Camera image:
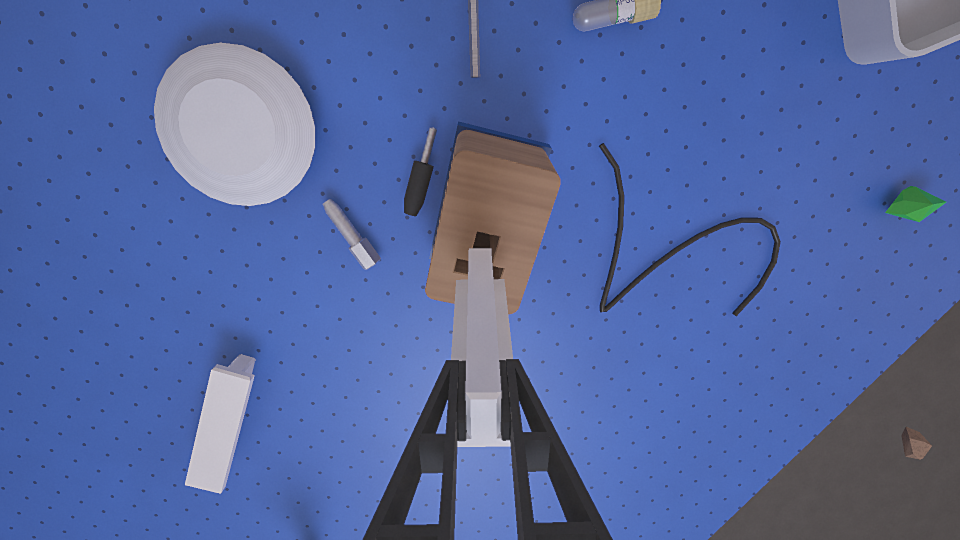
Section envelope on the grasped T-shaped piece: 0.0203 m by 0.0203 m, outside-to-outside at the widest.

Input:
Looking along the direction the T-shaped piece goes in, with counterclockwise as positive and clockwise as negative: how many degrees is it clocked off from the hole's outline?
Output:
14°
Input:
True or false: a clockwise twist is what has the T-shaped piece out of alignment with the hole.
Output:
False
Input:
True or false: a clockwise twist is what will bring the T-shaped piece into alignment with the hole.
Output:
True
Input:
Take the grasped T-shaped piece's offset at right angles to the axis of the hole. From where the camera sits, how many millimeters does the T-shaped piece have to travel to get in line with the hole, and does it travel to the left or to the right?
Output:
1.1 mm, to the right
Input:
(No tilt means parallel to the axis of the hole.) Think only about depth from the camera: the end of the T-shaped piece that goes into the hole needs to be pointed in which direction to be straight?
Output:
Away from the camera
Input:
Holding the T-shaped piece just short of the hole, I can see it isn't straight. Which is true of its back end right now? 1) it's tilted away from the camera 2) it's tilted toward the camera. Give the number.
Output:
1
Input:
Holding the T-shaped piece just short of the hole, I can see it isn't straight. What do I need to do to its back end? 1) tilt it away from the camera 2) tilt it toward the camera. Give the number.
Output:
2
